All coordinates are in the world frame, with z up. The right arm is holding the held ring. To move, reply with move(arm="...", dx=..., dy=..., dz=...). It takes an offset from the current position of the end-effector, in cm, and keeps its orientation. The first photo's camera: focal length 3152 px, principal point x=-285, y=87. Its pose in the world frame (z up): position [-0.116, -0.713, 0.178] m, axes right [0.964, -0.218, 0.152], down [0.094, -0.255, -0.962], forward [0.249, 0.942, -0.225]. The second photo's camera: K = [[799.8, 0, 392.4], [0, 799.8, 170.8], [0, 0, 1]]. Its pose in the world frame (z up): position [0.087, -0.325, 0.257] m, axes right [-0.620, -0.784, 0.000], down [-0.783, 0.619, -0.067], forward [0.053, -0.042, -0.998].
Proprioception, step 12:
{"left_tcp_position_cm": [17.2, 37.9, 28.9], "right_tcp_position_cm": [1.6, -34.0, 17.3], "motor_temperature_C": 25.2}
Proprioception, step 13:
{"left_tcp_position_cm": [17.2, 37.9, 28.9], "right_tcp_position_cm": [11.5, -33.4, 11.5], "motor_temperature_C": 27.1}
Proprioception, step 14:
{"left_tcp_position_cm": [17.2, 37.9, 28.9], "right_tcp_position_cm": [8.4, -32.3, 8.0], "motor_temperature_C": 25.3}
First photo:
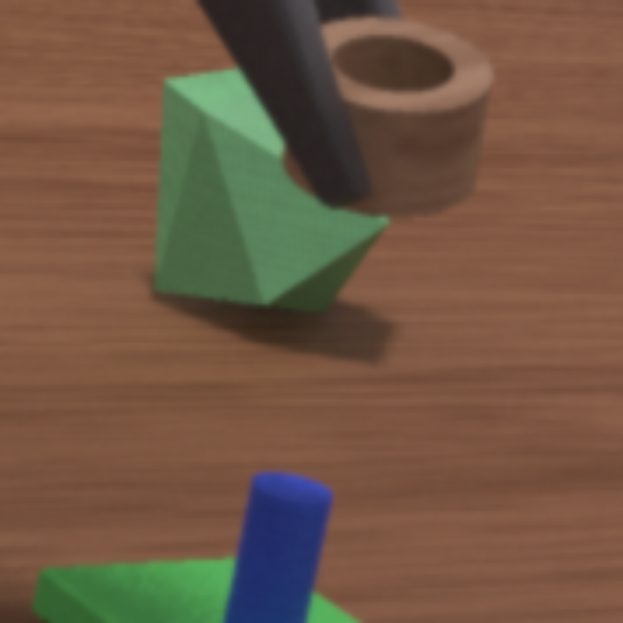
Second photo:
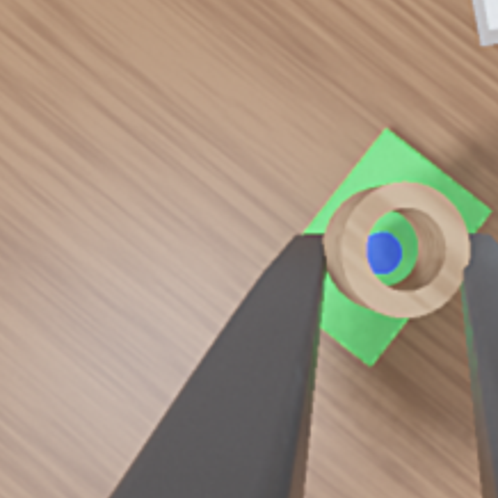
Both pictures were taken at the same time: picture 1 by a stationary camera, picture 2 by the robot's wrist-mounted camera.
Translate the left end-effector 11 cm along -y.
move(arm="left", dx=0.0, dy=-11.0, dz=0.0)
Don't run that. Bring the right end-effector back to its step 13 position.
move(arm="right", dx=3.1, dy=-1.1, dz=3.5)
